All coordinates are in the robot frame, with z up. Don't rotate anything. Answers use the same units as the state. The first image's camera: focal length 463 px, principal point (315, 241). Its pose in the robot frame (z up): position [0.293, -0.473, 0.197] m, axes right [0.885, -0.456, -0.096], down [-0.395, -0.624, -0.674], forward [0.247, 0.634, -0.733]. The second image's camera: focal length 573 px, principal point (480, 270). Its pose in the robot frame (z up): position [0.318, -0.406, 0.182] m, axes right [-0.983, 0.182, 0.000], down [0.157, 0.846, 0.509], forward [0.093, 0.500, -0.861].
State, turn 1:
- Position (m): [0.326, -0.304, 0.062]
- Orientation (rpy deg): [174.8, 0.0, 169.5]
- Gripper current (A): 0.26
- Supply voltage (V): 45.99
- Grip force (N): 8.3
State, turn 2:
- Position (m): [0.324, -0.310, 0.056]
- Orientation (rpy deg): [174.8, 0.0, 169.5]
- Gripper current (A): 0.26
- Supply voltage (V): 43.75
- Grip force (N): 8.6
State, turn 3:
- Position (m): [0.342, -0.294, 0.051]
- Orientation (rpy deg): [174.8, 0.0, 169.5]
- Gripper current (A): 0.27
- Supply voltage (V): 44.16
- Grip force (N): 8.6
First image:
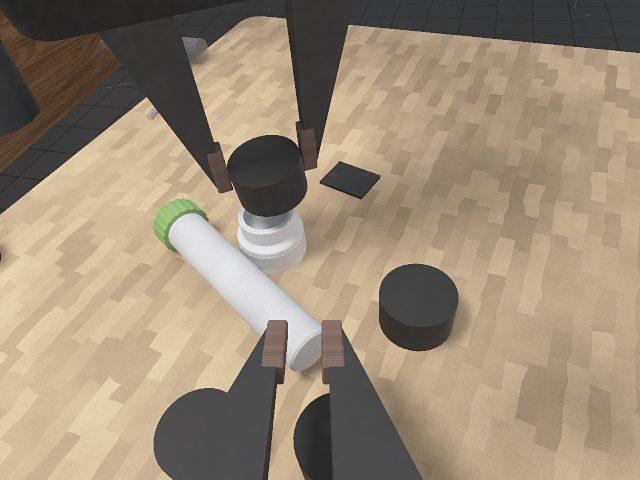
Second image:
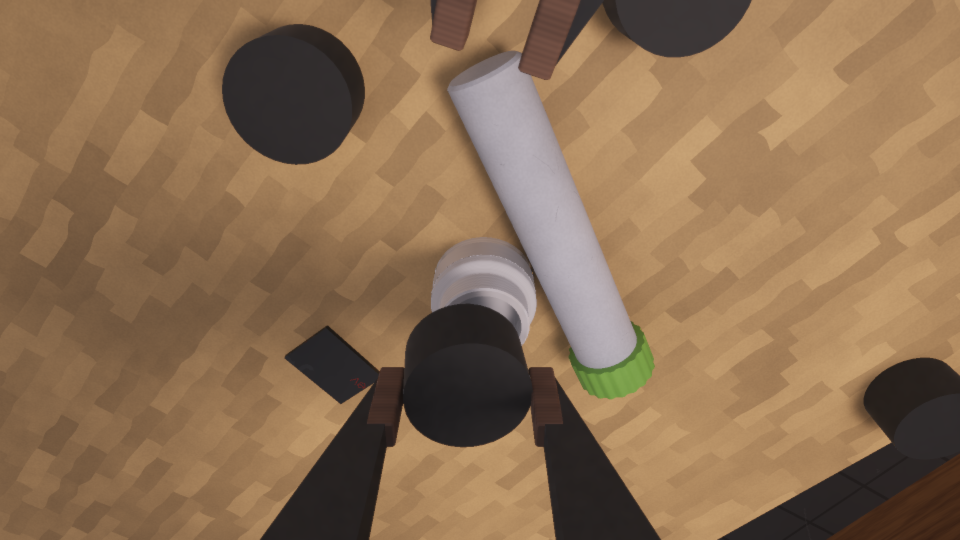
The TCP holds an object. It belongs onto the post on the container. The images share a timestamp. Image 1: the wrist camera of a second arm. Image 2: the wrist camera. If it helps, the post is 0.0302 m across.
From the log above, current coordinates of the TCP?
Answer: [0.342, -0.294, 0.051]

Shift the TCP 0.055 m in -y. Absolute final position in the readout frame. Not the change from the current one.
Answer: [0.342, -0.349, 0.051]

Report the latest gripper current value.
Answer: 0.27 A
